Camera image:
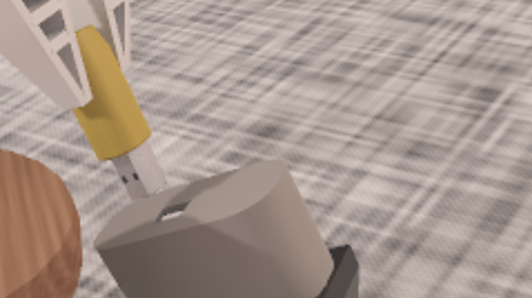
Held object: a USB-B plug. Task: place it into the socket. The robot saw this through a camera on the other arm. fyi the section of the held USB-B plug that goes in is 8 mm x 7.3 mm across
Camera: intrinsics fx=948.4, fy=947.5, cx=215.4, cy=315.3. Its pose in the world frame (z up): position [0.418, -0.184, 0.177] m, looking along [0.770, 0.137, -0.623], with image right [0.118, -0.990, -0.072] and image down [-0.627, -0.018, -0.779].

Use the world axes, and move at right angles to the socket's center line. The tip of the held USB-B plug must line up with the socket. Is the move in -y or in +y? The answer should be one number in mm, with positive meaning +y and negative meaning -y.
-2.8
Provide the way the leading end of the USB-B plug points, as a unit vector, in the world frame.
[-0.19, -0.38, -0.91]
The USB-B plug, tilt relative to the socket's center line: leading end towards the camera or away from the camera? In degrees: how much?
Towards, 4°
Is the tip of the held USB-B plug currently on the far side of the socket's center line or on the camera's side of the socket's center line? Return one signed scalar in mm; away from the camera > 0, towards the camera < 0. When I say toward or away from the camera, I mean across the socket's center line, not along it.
2.5
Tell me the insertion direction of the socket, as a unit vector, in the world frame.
[-0.10, -0.40, -0.91]
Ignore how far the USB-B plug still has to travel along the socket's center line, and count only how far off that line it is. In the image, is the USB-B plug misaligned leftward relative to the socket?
Yes
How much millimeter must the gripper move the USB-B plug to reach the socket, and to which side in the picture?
2.3 mm to the right
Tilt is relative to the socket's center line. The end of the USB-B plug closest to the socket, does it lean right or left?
It leans left.
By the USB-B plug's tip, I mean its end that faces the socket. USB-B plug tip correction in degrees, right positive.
3
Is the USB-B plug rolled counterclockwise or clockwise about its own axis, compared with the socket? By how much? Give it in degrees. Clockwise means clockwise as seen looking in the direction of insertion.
Unclear from this view: somewhere between 9° clockwise and 24° counterclockwise. I'd look again from closer, or from another side.
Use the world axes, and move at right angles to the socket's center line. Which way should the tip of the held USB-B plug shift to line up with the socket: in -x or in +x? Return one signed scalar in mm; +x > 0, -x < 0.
-1.3
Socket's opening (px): [171, 212]
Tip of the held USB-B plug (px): [148, 192]
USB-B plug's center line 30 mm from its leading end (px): [91, 78]
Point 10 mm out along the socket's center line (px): [151, 178]
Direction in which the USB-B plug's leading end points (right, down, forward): [0.42, 0.83, 0.37]
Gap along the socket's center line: 6.6 mm
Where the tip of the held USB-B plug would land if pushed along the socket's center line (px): [161, 214]
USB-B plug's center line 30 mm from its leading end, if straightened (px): [86, 82]
